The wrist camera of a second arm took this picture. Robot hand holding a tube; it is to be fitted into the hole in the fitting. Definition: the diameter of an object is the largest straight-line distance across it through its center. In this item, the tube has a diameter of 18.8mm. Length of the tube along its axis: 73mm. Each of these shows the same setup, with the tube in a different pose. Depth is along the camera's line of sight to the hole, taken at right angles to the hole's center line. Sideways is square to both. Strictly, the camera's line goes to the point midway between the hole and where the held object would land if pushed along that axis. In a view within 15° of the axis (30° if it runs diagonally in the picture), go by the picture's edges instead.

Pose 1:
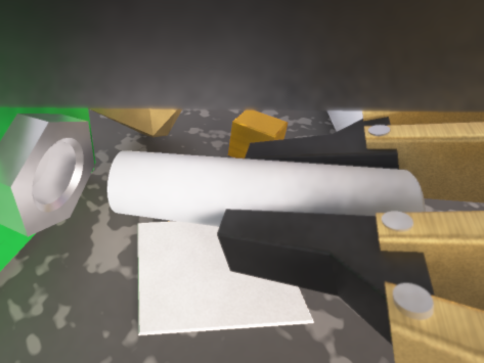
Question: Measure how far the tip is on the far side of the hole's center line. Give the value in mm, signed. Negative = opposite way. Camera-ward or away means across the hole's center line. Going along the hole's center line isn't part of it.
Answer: -4
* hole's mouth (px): (60, 174)

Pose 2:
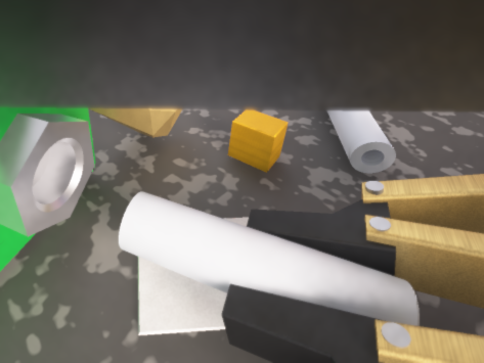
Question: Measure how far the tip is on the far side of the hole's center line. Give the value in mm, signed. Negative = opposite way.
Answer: +7
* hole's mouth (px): (60, 174)

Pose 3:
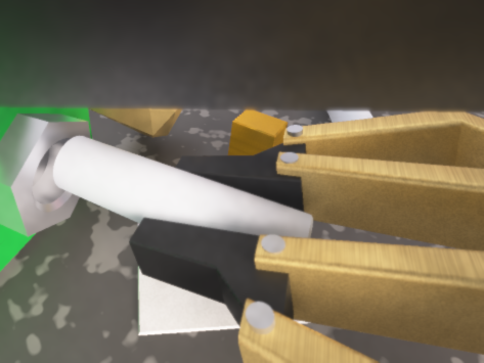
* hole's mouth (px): (60, 174)
